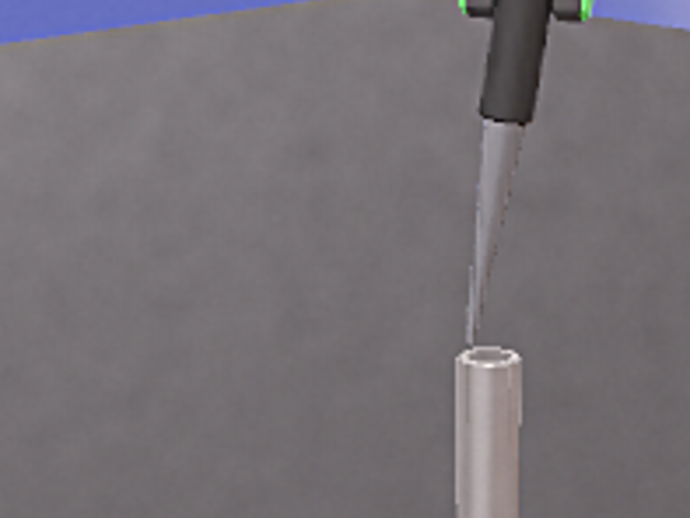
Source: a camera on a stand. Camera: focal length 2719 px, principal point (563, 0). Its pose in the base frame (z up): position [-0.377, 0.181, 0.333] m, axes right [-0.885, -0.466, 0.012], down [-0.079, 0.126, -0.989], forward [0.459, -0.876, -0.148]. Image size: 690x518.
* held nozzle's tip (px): (469, 342)
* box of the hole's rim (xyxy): [466, 349, 511, 362]
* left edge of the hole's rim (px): (466, 356)
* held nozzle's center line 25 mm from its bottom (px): (486, 238)
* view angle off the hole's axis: 74°
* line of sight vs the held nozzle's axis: 77°
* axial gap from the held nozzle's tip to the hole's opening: 3 mm
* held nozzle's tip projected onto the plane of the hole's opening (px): (469, 355)
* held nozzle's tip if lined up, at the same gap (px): (488, 343)

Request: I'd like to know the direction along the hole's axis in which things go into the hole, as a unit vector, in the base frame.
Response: [0.00, 0.00, -1.00]

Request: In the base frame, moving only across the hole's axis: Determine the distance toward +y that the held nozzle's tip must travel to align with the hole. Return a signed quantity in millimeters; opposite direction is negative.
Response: -2

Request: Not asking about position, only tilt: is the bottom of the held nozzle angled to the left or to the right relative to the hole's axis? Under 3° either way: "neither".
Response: left

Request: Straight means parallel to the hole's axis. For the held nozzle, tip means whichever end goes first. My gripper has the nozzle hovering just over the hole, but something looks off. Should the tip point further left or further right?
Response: Further right.

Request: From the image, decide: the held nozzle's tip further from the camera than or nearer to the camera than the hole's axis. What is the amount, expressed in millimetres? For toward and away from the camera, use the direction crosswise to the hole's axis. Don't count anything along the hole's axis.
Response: Can't tell exactly from this view: somewhere between 8 mm nearer and 5 mm further. I'd look again from closer, or from another side.

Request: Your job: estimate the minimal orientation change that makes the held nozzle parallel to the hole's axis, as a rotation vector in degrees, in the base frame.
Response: [-7, 6, 0]
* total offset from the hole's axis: 5 mm
